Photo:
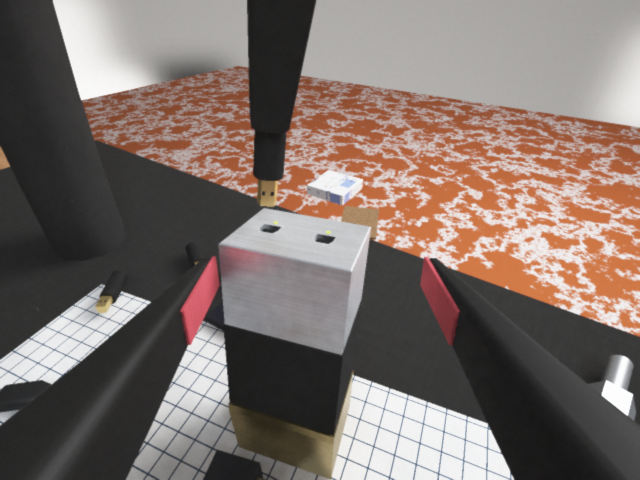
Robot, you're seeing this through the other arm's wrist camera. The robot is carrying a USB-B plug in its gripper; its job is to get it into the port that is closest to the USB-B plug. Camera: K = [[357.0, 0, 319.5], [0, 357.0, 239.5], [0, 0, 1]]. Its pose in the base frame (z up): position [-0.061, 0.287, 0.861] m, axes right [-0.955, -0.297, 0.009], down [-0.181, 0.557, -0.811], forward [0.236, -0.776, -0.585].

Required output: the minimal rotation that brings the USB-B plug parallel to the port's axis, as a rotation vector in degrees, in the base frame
[0, 4, 1]
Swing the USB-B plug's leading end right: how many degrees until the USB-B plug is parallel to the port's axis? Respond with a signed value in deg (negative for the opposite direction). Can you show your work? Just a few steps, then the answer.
Leading end at [266, 203]
20 mm back along its center line: [269, 156]
If it were straight, that would be at [266, 156]
The difference has a component of 3.0 px right
At about 2.51 px/mm, that's 3.0 / 2.51 = 1.2 mm
Its rear end leans asin(1.2 / 20) = 3° that way, so its leading end points left
Answer: 3
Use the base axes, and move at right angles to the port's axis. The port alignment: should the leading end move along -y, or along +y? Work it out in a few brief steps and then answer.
Move right ≈ 1.1 mm, along [-0.91, -0.41, -0.07]
Move to the far side ≈ -3.3 mm, along [0.41, -0.90, -0.15]
y: 1.1 × -0.41 + -3.3 × -0.9 = 2.5 mm
Answer: +y
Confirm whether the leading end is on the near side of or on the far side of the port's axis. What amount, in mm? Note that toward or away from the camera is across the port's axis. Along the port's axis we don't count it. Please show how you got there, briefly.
Leading end at [266, 203], port at [269, 228]
Gap along the axis ≈ 10.6 mm
Pushed straight in, it lands at [266, 225]
Its miss has a component of 3.1 px to the far side
Scale that way ≈ 0.96 px/mm
Offset = 3.1 / 0.96 = 3.2 mm
Answer: 3.2 mm to the far side
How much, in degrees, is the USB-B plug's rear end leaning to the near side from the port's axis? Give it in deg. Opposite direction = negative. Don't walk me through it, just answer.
1
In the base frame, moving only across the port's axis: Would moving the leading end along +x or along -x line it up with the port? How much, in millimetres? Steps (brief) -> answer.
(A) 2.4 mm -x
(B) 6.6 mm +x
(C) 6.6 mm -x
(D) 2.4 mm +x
Move right ≈ 1.1 mm, along [-0.91, -0.41, -0.07]
Move to the far side ≈ -3.3 mm, along [0.41, -0.90, -0.15]
x: 1.1 × -0.91 + -3.3 × 0.41 = -2.4 mm
Answer: A
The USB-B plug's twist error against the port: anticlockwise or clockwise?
The twist error is anticlockwise.
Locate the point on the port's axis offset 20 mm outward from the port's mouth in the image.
[269, 184]
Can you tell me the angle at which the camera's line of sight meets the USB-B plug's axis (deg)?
68
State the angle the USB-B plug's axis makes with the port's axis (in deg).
4
